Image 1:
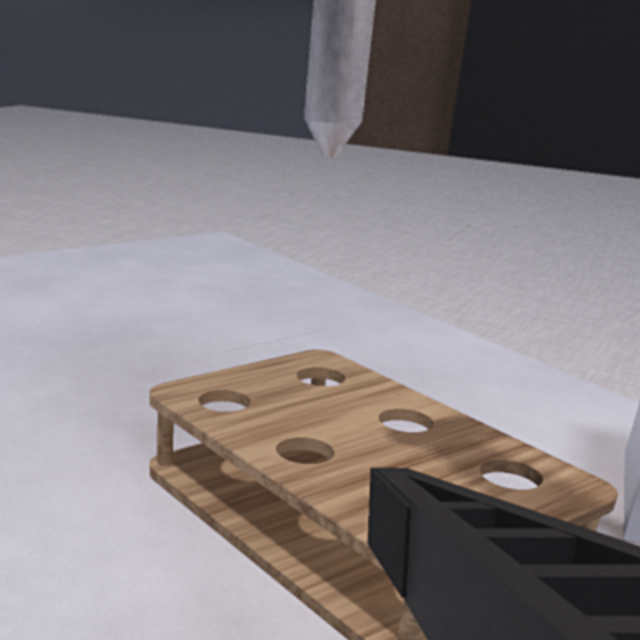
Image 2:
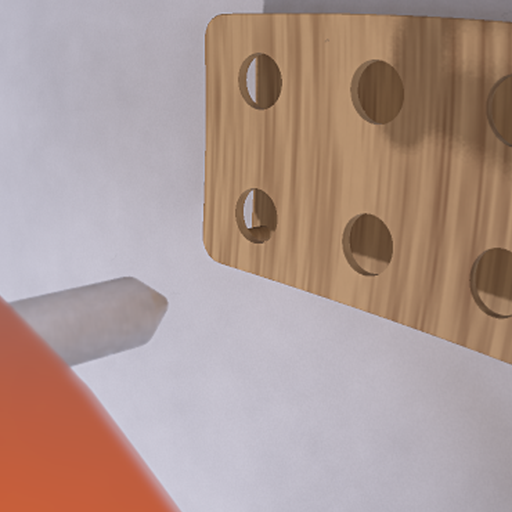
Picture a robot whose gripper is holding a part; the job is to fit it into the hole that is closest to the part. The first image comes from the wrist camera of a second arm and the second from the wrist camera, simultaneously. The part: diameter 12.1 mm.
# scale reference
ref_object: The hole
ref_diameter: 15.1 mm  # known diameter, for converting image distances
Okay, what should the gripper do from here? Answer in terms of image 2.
It's lined up and straight, so slide it straight in.
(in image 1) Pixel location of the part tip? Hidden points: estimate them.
[329, 155]
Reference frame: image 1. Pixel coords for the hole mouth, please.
[305, 450]
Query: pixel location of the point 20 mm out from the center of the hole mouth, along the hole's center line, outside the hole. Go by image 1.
[311, 377]
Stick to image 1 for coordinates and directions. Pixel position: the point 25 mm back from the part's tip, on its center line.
[342, 24]
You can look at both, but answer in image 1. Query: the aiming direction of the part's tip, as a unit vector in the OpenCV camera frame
[-0.03, 0.87, 0.49]
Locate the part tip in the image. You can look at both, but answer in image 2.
[162, 303]
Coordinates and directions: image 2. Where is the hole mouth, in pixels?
[367, 244]
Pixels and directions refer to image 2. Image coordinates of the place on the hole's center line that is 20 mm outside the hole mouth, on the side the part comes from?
[323, 256]
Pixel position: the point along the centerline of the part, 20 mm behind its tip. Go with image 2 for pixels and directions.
[74, 326]
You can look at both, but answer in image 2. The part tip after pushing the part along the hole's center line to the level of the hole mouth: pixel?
[366, 249]
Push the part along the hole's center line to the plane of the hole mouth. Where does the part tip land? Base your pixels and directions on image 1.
[301, 451]
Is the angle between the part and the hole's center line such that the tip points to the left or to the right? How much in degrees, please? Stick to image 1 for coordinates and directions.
0°
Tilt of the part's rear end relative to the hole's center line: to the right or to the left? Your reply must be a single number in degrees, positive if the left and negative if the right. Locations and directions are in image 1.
0
